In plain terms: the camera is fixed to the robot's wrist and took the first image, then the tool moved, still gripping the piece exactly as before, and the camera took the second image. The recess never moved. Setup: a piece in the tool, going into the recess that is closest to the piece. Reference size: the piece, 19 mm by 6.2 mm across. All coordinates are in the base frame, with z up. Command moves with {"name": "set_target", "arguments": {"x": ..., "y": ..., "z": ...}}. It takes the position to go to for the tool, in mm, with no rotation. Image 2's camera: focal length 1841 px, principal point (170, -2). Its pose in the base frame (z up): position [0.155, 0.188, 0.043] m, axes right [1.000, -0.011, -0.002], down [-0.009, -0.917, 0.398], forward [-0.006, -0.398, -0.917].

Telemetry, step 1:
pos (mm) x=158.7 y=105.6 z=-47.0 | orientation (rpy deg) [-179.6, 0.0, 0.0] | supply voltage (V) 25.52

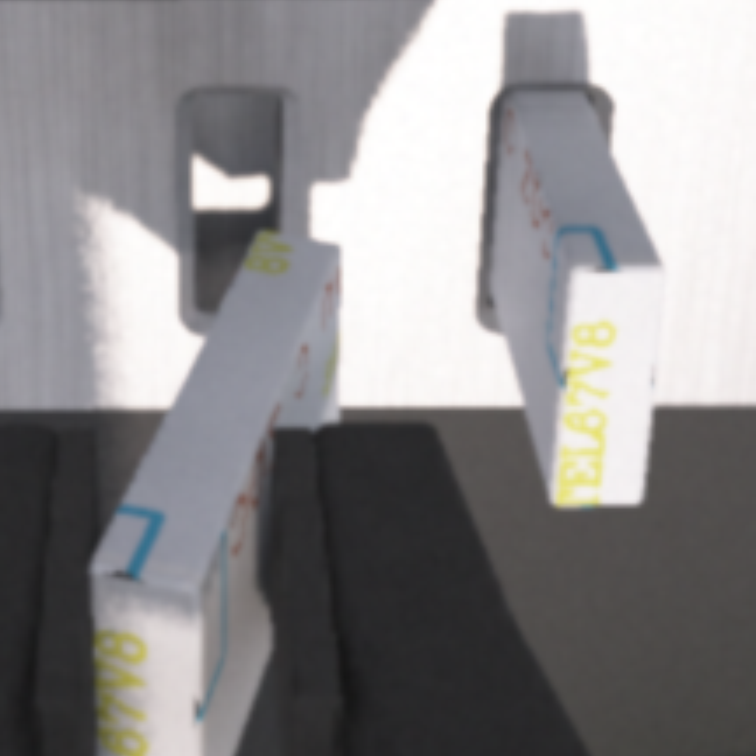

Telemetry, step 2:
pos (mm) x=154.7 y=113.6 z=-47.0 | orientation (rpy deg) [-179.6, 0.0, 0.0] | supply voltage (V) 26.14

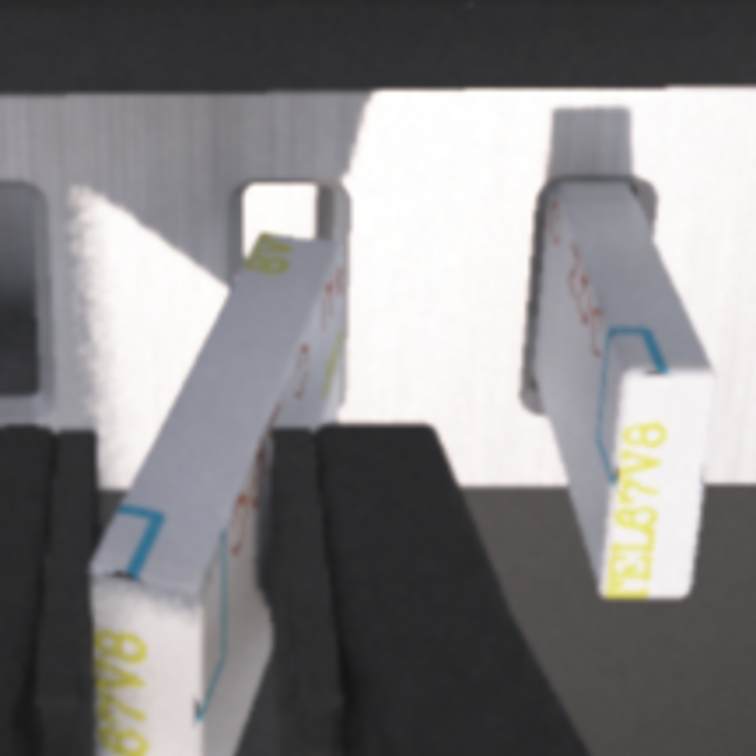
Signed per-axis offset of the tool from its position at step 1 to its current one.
x=-4.0 y=8.0 z=0.0
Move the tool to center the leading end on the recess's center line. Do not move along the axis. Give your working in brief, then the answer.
Now at x=154.7 y=113.6 z=-47.0
Move by x=0.2 y=-5.3 z=0.0
x: 154.7 + 0.2 = 154.9
y: 113.6 - 5.3 = 108.3
z: -47.0 + 0.0 = -47.0
=> {"name": "set_target", "arguments": {"x": 154.9, "y": 108.3, "z": -47.0}}
